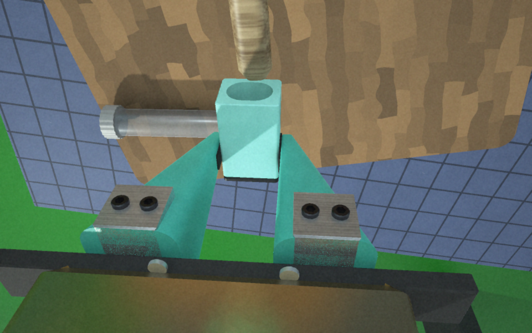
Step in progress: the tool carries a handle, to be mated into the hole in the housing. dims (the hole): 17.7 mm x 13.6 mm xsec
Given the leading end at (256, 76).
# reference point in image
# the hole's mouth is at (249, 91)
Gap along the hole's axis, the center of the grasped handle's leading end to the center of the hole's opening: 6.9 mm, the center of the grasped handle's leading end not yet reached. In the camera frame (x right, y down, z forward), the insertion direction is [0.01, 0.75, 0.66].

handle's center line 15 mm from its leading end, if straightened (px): (255, 36)
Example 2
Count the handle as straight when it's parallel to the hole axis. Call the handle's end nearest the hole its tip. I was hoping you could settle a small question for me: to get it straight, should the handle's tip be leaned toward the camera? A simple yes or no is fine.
Yes
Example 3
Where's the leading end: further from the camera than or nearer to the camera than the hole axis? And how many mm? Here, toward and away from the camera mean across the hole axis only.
2 mm nearer
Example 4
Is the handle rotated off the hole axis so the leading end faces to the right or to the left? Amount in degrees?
3.8° right
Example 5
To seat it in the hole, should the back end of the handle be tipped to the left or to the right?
right
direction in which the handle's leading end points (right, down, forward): [0.07, 0.68, 0.73]
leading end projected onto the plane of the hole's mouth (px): (256, 93)
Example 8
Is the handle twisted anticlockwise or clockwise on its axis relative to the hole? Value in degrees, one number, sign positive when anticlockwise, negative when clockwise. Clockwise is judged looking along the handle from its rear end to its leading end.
1.5
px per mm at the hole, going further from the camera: 1.3
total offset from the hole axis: 3 mm
